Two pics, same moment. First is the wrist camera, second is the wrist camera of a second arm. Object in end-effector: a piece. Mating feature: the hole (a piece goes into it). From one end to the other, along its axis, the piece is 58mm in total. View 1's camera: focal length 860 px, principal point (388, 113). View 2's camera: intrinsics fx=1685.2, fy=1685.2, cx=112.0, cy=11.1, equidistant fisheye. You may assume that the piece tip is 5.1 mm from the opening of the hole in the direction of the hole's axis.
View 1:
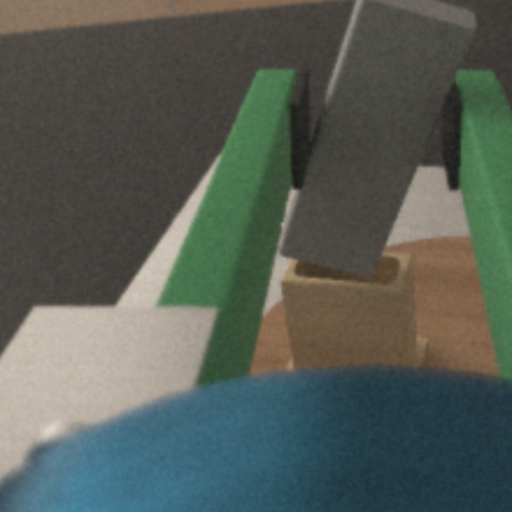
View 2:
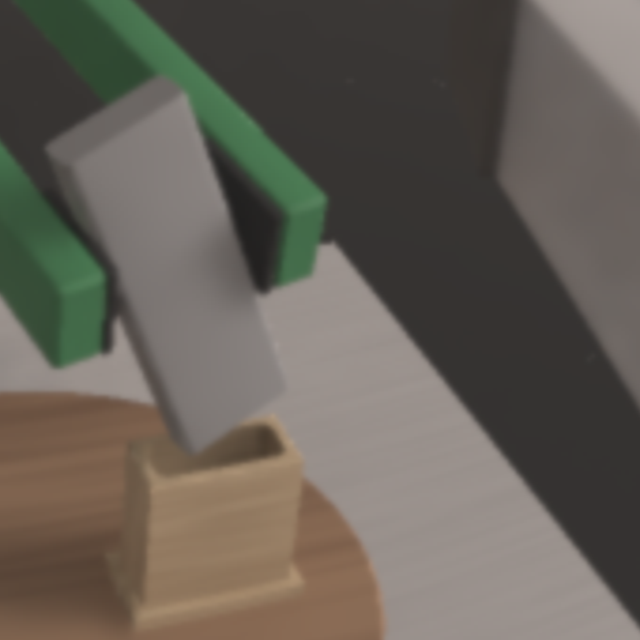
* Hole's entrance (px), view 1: (347, 266)
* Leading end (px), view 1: (327, 254)
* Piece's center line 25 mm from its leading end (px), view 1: (362, 159)
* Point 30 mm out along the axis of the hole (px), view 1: (334, 143)
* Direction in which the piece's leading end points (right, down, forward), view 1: [-0.30, 0.80, 0.52]
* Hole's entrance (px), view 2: (215, 449)
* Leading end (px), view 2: (230, 410)
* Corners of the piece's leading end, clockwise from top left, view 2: (166, 434), (268, 365), (293, 386), (190, 457)
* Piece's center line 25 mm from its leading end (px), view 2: (184, 296)
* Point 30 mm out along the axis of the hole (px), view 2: (228, 290)
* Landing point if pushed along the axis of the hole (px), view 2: (227, 435)
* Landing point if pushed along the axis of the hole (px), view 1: (329, 274)
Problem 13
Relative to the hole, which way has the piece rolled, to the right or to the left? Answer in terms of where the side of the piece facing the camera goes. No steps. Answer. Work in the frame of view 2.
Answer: Right
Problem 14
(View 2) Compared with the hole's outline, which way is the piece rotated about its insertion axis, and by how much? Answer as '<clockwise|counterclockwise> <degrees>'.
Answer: counterclockwise 12
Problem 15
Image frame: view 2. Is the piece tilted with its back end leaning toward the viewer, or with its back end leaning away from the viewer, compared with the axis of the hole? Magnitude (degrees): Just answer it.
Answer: Toward, 9°
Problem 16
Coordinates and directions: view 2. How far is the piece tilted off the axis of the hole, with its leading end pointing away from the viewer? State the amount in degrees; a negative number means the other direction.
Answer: 9
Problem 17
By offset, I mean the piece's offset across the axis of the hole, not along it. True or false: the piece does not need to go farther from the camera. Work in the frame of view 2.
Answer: True
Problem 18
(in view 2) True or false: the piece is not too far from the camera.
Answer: False
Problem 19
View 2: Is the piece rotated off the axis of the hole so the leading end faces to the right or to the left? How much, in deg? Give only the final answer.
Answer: Right, 19°
